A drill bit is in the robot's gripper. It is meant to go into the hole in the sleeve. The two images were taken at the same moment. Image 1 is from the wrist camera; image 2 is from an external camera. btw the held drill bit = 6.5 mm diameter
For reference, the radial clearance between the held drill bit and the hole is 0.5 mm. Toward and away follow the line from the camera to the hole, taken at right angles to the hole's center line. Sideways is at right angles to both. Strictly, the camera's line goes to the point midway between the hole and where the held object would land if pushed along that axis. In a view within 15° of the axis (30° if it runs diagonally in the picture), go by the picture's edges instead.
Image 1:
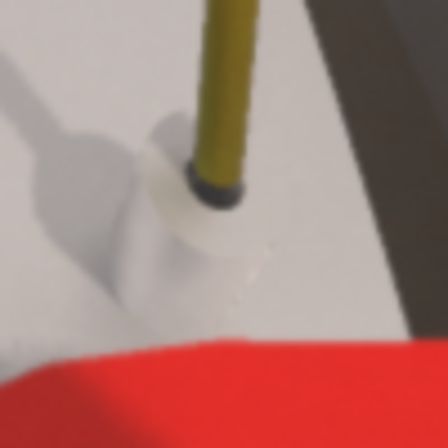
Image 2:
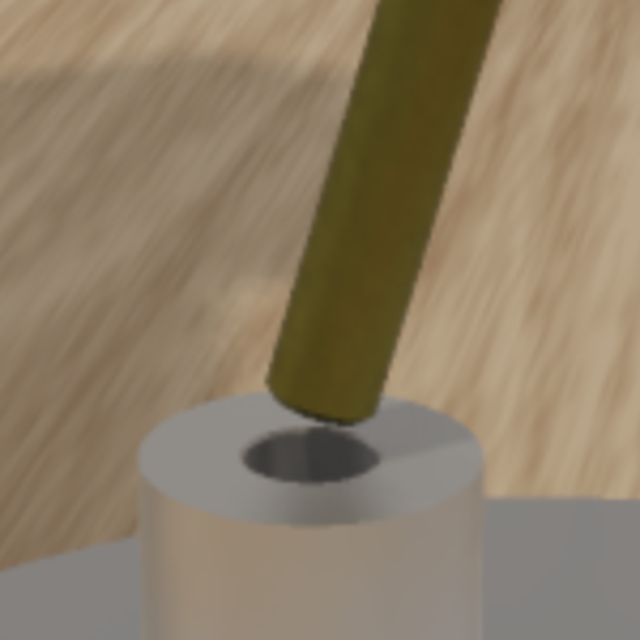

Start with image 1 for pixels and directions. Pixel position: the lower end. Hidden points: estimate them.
x=217, y=168
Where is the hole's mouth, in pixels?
x=215, y=179
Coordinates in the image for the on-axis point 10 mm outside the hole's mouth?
x=231, y=147
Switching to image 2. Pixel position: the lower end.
x=317, y=407
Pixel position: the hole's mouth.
x=310, y=454
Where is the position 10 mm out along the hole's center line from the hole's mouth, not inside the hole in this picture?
x=310, y=287
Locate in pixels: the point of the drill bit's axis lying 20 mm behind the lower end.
x=419, y=70
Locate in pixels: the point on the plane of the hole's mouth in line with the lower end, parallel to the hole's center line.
x=317, y=453
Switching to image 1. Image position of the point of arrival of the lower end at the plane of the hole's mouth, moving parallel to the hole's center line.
x=213, y=176
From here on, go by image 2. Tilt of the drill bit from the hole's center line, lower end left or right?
Left
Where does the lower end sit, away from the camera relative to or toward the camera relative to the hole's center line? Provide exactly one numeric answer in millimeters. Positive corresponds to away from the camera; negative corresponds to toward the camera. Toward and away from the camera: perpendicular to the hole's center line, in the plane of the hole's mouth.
0.2
